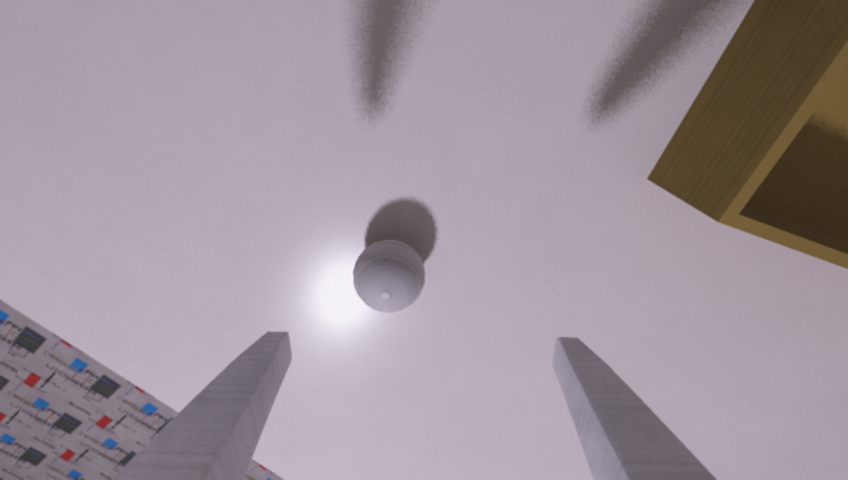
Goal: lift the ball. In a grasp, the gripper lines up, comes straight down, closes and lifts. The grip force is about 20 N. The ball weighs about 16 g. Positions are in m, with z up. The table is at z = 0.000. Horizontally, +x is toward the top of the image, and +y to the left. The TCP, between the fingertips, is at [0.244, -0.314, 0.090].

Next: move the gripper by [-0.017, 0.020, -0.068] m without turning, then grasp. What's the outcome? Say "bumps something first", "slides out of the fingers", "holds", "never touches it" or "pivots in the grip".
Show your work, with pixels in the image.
Open fingertips: [296, 282] and [473, 286]
Their height above the table: 0.022 m
Way in: clear.
The fingers overlap it by 0.015 m from their tips.
Width at the pads: 0.035 m
Once gripped, the pads press on it about 10° from head-on.
Weight: about 16 g
Center of mass: [389, 276], 0.003 m horizontally from the middle of where it's gripped
The pads can hold that.
Answer: holds
